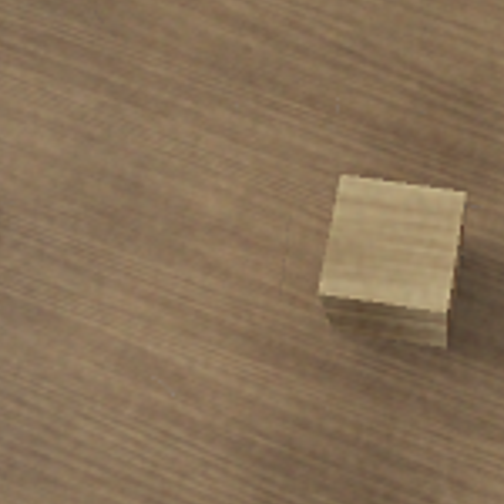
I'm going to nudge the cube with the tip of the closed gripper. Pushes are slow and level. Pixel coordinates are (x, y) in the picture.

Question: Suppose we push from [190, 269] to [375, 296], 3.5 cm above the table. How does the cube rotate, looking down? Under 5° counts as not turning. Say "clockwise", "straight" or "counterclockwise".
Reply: counterclockwise
